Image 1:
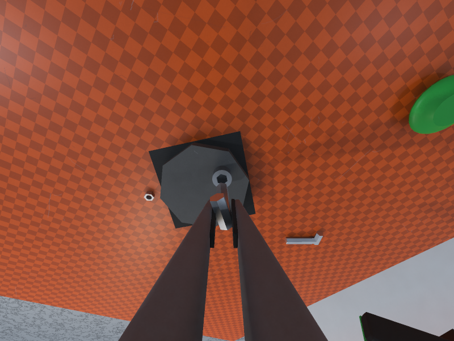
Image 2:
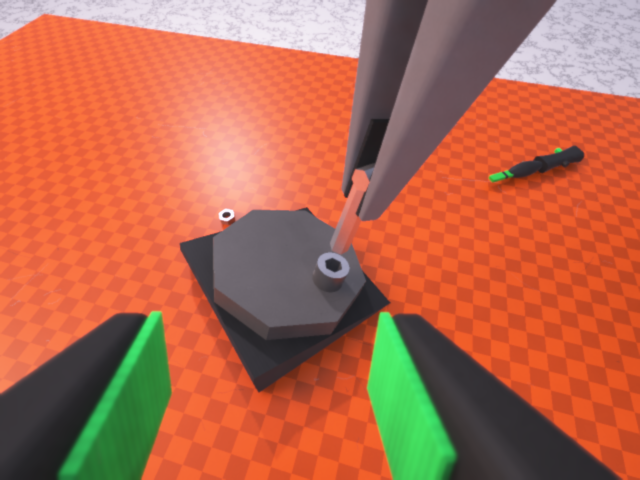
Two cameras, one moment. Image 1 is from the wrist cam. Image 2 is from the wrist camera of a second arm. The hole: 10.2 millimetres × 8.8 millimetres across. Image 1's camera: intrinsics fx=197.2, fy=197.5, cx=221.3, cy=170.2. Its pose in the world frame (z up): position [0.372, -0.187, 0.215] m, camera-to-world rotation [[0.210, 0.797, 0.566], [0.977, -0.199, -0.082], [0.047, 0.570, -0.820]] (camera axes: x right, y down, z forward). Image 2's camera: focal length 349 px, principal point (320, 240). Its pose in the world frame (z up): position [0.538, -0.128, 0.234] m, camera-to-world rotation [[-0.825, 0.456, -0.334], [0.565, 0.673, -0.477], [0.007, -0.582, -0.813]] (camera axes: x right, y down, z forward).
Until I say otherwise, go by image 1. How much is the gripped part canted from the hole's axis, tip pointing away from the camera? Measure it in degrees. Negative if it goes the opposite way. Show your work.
If it were straight, the gripped part would be seen about 24° from end-on
It's seen about 25° from end-on
Its tail end leans 25 - 24 = 1° farther from the camera, so its tip points closer to the camera
So: -1
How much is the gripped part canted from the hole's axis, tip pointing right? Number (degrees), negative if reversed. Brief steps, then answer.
Tip at (222, 187)
30 mm back along its center line: (223, 206)
If it were straight, that would be at (221, 205)
The difference has a component of 2.0 px right
At about 1.48 px/mm, that's 2.0 / 1.48 = 1.4 mm
Its tail end leans asin(1.4 / 30) = 3° that way, so its tip points left
So: -3
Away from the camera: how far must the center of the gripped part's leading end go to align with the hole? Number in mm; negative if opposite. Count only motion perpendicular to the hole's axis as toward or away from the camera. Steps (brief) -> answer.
Image 1: tip at (222, 187), hole at (222, 179)
Image 2: tip at (338, 247), hole at (333, 265)
Let g be the gap along the axis, d the offset away from image 1's camera, and s the offset to the right in image 1
s ≈ 0.3 mm
In image 1 it looks 6.6 mm out along the axis: 0.37 g + 0.93 d = 6.6
In image 2 it looks 8.8 mm out along the axis: 0.68 g - 0.47 d - 0.56 s = 8.8
Solving: g = 14.2 mm, d = 1.5 mm
So: -1.5
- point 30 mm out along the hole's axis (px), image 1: (221, 194)
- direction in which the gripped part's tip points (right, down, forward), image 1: [-0.03, -0.35, 0.94]
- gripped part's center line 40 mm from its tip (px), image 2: (364, 186)
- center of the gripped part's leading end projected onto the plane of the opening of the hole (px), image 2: (331, 265)
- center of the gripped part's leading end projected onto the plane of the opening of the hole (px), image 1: (222, 180)
